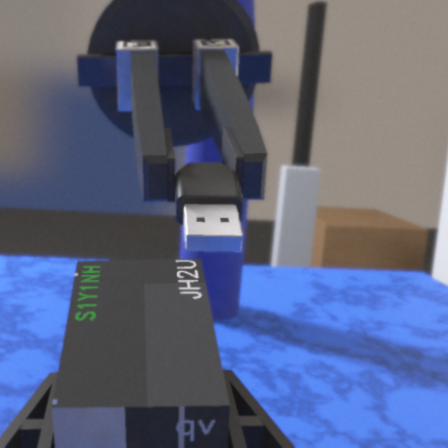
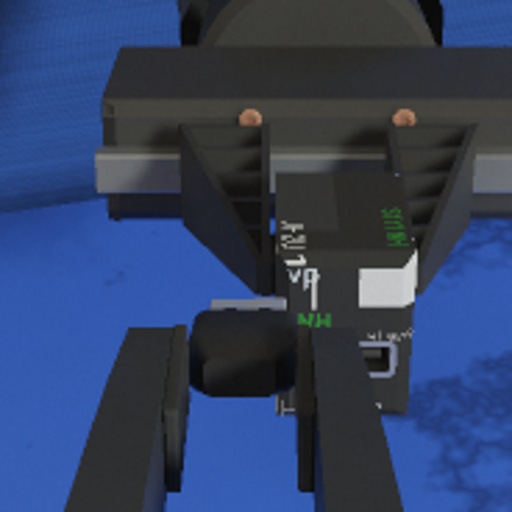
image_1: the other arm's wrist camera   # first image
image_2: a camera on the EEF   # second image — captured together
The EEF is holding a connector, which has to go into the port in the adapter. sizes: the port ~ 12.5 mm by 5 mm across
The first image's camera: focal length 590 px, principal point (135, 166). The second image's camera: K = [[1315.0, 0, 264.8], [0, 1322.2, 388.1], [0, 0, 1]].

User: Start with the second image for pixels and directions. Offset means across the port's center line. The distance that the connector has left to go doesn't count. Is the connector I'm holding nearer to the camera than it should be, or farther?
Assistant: It's nearer than it should be.
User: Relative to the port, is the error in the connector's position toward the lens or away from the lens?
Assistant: Toward the lens
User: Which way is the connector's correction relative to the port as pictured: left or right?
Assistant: Right
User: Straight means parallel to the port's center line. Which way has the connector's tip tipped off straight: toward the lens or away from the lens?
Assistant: Away from the lens, by 8°.
